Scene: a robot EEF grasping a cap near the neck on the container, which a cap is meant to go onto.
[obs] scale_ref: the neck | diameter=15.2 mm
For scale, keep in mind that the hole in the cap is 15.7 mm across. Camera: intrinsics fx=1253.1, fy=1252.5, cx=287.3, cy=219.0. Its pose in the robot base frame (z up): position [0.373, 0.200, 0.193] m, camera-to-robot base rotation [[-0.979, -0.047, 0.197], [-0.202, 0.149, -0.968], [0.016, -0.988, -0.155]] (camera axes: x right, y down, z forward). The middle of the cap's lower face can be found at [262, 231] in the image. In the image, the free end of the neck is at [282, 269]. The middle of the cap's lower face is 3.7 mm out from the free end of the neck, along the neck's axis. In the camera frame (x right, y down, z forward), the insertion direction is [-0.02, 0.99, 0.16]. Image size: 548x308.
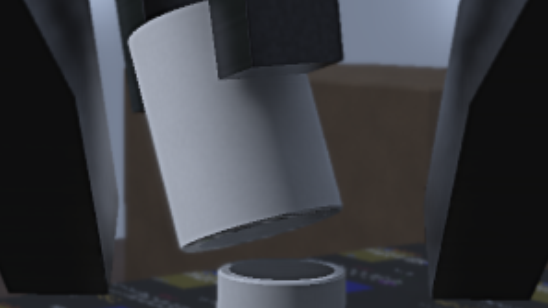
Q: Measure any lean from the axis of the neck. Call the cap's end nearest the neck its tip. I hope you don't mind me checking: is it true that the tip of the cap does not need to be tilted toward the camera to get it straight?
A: Yes

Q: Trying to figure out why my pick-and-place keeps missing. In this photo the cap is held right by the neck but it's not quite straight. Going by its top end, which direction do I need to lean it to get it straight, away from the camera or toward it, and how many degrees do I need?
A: Toward the camera, 15°

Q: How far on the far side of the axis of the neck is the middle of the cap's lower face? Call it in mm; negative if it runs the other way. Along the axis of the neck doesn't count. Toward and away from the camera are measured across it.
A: +5

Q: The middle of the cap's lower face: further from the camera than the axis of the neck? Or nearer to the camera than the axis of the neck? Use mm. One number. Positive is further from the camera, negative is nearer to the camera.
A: +5

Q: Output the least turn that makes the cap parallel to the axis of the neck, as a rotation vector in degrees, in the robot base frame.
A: [-11, -18, 0]

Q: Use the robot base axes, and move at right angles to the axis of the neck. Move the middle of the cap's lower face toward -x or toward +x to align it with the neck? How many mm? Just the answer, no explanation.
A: 3 mm -x

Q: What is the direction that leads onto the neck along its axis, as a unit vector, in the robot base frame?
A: [0.00, 0.00, -1.00]

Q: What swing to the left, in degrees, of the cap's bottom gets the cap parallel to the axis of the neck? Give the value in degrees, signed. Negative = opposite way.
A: +15

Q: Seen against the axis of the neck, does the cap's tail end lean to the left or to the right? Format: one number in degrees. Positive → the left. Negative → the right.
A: +15
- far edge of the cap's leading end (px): [268, 237]
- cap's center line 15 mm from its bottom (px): [231, 112]
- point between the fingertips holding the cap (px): [227, 89]
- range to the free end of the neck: 14.7 cm
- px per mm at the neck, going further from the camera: 1.7
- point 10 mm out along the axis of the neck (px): [283, 185]
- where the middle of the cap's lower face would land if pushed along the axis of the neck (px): [262, 261]
